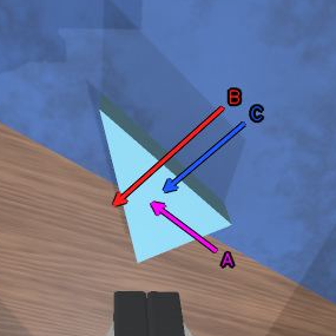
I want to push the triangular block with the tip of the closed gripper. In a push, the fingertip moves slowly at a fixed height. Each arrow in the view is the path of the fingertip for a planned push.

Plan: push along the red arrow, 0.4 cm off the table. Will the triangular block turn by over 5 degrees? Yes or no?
Yes
